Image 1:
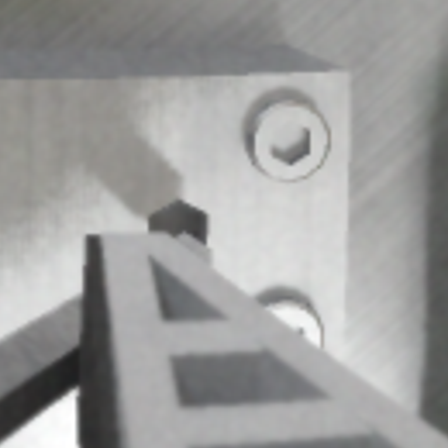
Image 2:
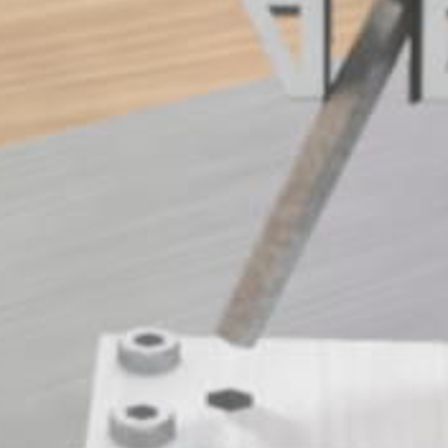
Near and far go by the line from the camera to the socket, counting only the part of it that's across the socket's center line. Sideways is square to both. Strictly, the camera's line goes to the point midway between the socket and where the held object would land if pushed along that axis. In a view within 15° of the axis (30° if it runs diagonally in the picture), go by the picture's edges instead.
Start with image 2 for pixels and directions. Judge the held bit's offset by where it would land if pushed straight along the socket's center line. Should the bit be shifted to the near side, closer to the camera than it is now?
Yes
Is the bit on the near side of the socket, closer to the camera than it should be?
No
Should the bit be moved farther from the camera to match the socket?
No
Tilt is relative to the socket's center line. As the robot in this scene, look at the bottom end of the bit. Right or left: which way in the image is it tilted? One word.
left
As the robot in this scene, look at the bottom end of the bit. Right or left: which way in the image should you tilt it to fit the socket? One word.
right
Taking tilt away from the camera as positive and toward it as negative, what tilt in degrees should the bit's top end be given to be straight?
+4.3°
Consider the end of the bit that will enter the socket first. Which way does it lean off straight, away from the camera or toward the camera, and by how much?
Away from the camera, 4.3°
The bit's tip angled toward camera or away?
away
